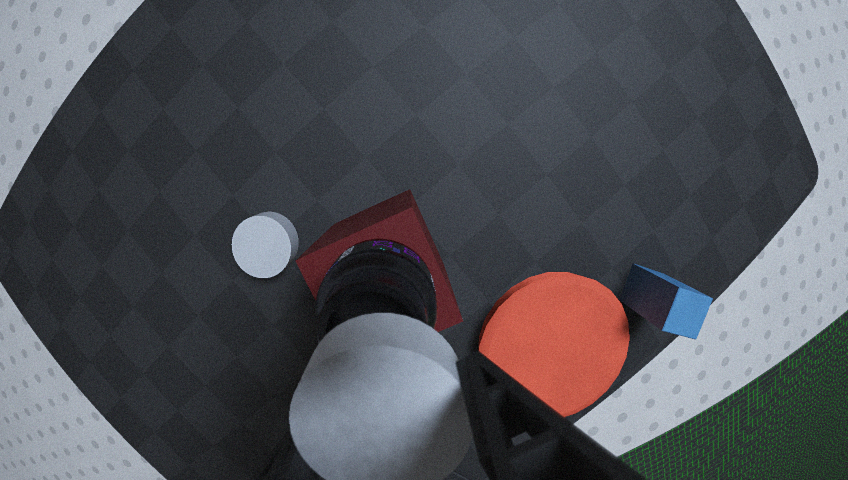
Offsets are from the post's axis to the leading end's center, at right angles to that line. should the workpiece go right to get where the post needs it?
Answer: no
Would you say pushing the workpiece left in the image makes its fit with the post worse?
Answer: No
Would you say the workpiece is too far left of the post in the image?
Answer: No
